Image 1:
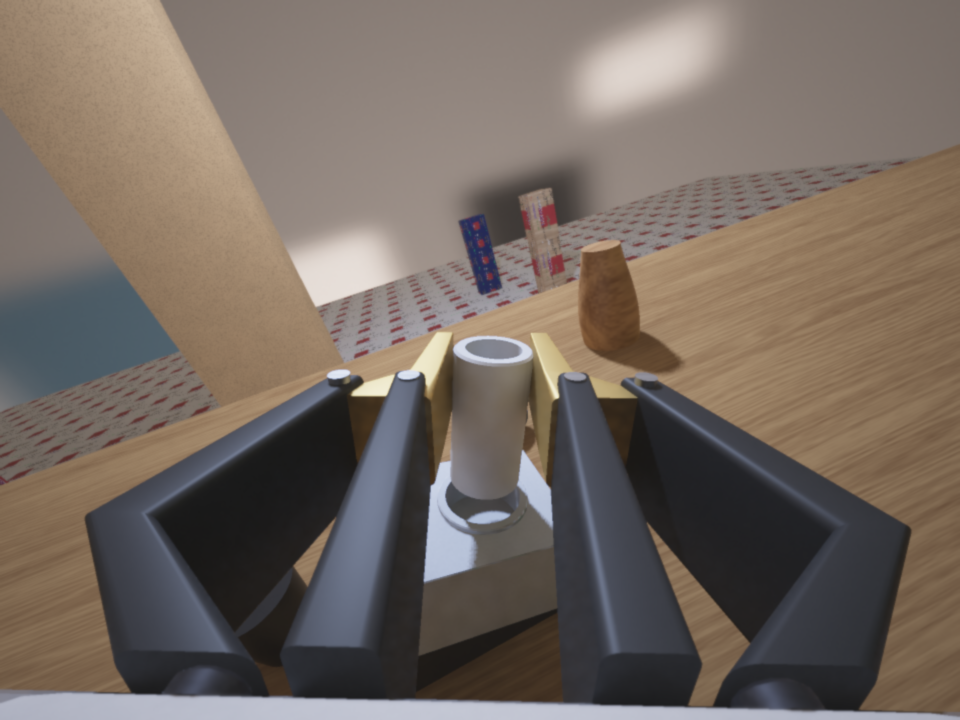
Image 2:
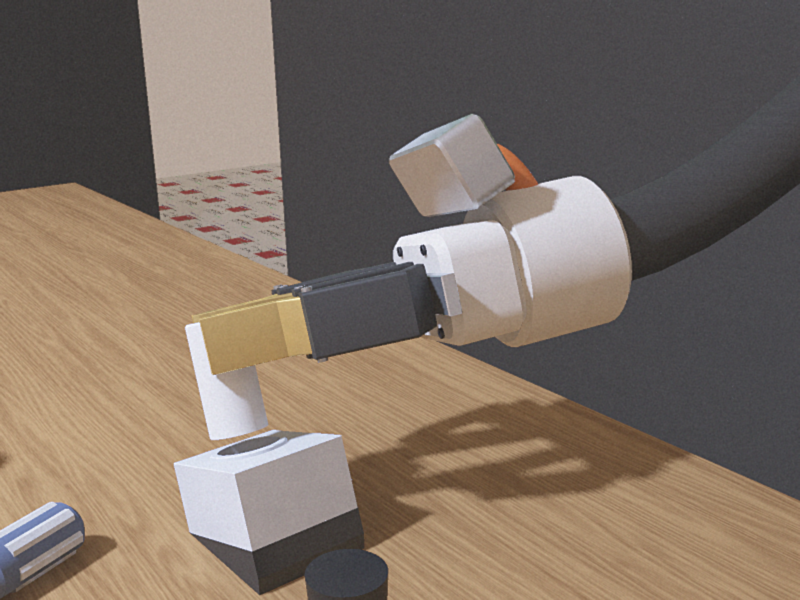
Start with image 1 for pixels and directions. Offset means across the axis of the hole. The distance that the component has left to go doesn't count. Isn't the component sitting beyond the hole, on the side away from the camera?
Yes
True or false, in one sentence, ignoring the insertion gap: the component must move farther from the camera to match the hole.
False, it must not move farther from the camera.
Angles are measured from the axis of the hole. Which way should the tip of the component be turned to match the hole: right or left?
Right
